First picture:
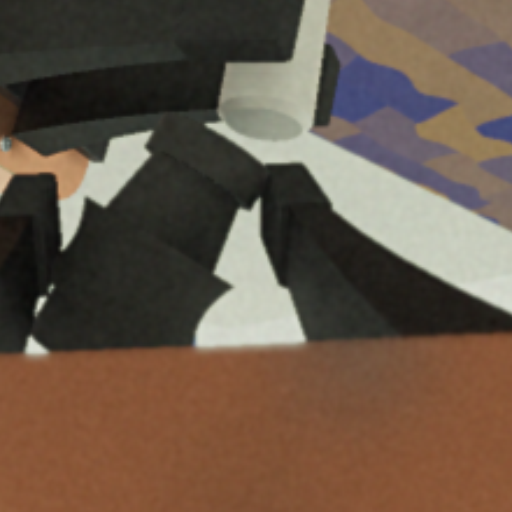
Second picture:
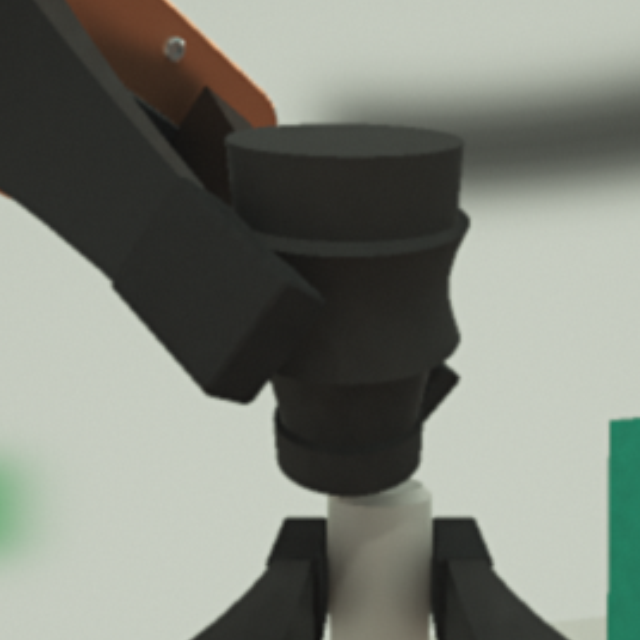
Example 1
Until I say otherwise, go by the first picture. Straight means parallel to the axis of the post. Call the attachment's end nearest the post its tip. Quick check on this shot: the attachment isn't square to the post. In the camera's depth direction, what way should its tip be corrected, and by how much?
Away from the camera, 10.9°

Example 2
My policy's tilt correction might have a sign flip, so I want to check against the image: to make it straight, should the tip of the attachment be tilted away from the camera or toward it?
The tip should be tilted away from the camera.

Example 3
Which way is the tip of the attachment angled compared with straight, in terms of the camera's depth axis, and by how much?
Toward the camera, 10.9°

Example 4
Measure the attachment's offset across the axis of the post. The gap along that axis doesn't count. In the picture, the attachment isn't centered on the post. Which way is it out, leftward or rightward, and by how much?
Leftward, 9.3 mm

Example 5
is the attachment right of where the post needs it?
no

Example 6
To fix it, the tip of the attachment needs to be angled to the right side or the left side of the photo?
It needs to be angled to the left side.

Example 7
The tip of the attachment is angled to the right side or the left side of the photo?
It is angled to the right side.

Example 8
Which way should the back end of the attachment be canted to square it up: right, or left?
It should be canted right.

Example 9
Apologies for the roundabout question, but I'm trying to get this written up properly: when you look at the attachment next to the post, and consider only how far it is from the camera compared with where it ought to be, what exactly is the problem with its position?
It's too close to the camera

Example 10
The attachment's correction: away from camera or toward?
Away from the camera.

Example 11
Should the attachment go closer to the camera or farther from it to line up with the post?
Farther
